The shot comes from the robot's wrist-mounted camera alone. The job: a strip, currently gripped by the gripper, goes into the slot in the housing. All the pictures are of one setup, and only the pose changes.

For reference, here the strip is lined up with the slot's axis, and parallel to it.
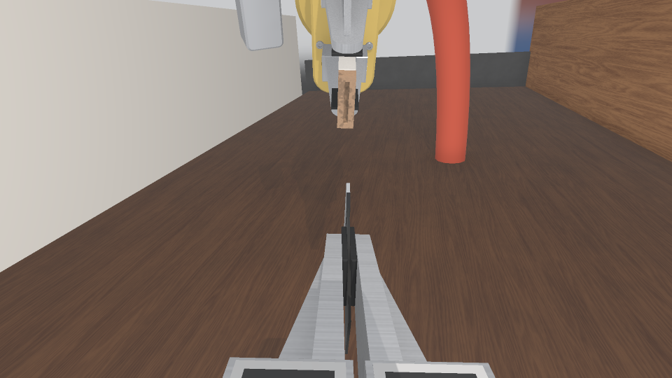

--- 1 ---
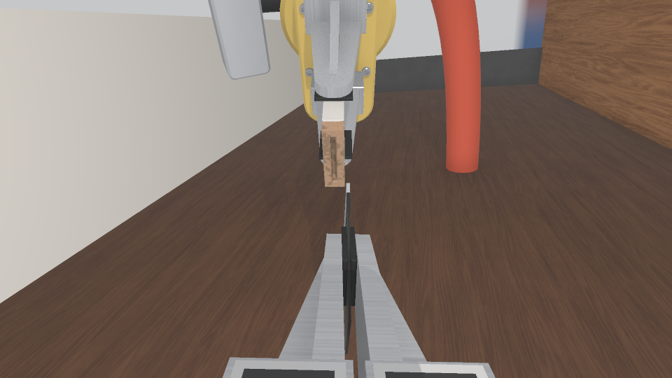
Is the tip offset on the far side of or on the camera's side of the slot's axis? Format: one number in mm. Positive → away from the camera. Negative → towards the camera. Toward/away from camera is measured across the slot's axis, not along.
3
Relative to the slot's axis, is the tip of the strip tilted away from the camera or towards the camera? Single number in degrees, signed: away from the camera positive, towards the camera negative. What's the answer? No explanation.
0
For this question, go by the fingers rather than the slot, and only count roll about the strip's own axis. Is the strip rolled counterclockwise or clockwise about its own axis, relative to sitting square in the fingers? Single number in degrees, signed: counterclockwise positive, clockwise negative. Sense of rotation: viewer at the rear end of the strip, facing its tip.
0
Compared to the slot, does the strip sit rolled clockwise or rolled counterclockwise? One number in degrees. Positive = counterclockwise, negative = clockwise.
-2
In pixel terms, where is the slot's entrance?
[333, 160]
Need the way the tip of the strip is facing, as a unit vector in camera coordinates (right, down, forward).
[0.02, -0.72, 0.69]

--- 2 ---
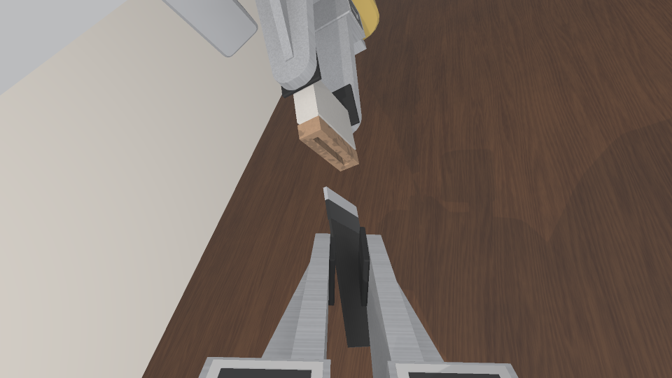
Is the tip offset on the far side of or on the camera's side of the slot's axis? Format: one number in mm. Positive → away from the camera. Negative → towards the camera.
4
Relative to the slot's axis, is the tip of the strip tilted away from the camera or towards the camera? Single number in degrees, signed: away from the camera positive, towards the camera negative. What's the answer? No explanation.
1
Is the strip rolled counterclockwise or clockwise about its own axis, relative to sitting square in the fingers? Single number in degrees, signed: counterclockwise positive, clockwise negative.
30
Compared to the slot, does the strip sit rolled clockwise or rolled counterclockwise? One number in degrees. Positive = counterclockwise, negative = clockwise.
0
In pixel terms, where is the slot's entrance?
[331, 152]
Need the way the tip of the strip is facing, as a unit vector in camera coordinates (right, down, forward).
[-0.15, -0.88, 0.45]

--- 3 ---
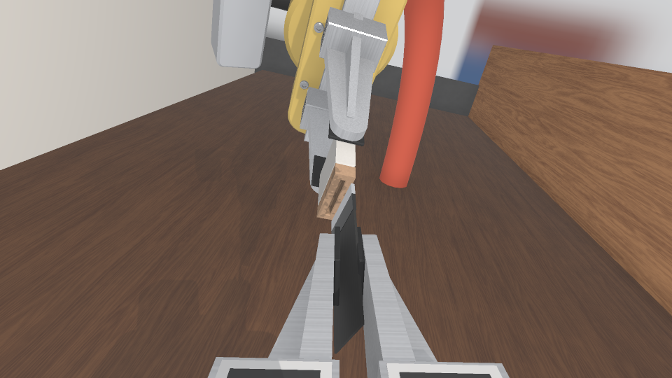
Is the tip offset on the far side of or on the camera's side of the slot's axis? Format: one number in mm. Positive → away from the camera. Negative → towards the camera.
-12
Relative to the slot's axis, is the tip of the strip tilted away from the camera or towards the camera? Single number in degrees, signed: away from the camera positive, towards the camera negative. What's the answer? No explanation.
1
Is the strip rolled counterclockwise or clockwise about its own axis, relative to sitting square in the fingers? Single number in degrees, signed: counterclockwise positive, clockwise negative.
-17
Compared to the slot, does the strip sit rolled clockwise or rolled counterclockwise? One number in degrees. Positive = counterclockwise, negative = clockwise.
-2
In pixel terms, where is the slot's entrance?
[334, 198]
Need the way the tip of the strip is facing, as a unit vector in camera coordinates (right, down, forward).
[-0.02, -0.74, 0.68]

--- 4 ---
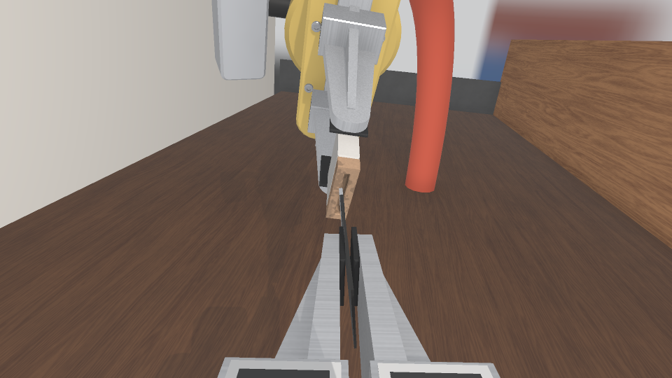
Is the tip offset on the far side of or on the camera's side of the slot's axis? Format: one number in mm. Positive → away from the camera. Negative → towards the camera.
0
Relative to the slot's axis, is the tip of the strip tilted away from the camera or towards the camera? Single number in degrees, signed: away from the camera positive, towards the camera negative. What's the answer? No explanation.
16
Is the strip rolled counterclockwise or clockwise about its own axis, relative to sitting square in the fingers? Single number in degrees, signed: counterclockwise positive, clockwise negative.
5
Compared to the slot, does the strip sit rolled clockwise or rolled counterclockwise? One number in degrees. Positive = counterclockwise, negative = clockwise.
13
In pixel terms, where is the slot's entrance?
[341, 195]
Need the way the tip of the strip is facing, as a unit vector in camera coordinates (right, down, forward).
[-0.05, -0.51, 0.86]

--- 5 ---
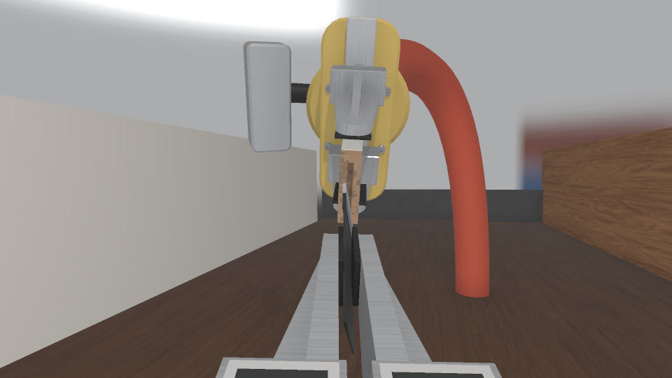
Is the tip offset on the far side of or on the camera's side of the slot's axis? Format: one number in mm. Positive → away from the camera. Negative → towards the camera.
0
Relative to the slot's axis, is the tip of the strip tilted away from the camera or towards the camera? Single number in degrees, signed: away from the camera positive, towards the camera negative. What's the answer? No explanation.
-20
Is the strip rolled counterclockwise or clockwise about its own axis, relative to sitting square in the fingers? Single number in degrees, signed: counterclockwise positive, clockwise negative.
9
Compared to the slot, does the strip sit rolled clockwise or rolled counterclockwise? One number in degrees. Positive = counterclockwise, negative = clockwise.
9
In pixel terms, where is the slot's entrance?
[349, 191]
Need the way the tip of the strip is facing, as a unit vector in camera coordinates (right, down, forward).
[0.02, -0.72, 0.69]

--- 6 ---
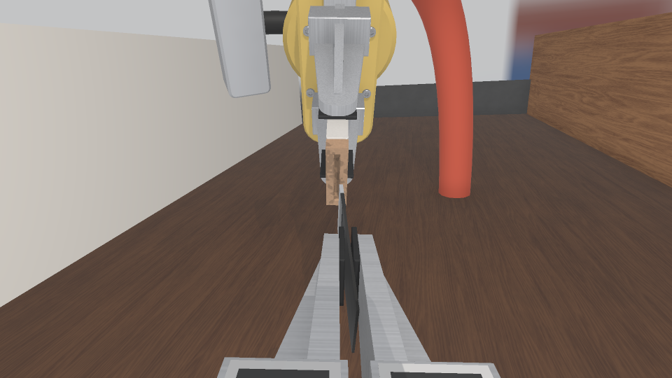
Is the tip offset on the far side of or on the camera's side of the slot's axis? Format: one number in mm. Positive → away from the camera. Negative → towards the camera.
2
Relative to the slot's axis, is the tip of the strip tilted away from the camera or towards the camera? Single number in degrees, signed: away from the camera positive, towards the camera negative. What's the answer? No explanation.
2
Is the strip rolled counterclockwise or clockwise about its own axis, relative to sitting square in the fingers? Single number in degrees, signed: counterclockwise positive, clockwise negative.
0
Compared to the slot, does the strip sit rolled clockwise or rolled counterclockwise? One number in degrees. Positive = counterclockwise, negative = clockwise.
-1
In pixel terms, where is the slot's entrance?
[336, 178]
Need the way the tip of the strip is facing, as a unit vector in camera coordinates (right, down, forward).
[-0.08, -0.64, 0.76]

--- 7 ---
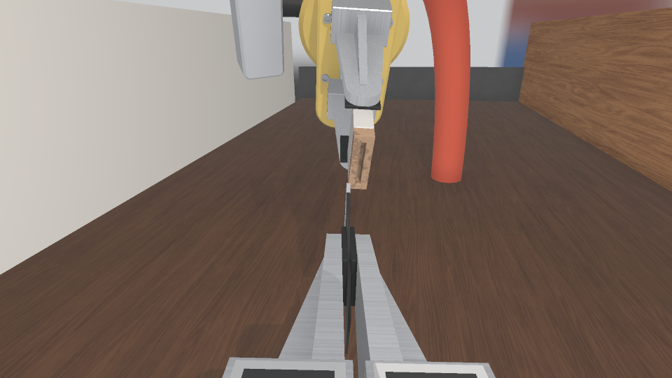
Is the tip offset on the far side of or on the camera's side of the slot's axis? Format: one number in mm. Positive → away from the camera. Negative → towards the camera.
-4
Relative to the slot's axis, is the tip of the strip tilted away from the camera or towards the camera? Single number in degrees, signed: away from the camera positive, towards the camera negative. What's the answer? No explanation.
1
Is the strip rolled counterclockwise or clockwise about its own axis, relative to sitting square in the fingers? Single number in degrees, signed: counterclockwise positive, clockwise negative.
0
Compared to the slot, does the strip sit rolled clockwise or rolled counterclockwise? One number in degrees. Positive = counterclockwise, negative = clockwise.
2
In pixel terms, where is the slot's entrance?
[360, 164]
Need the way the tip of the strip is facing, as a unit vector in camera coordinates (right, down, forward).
[0.02, -0.71, 0.71]
